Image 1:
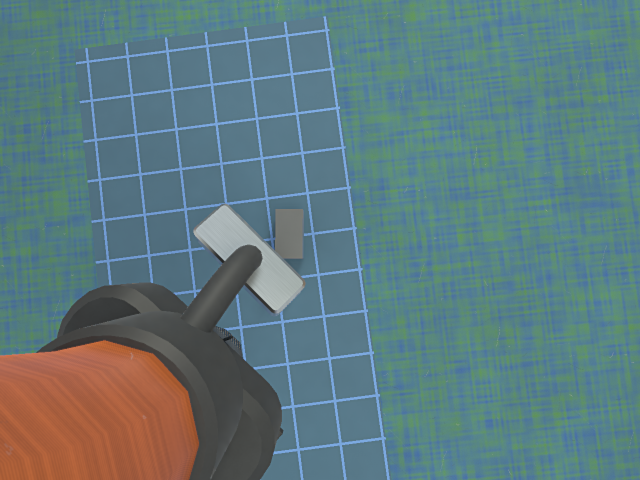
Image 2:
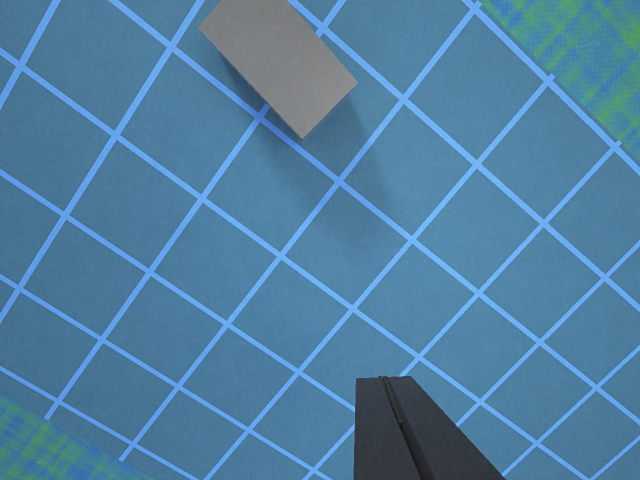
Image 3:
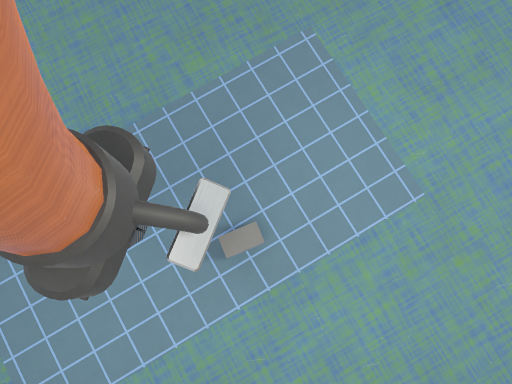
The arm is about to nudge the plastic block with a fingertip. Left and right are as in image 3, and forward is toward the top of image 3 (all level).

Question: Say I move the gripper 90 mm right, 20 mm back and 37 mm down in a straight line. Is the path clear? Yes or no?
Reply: No
